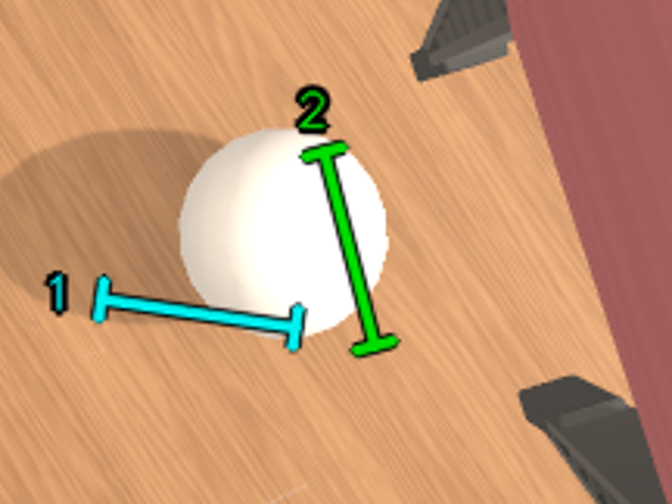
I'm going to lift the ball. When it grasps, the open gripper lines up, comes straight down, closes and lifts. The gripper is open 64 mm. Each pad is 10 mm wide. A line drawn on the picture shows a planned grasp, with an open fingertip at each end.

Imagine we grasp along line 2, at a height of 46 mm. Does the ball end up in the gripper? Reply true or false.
false
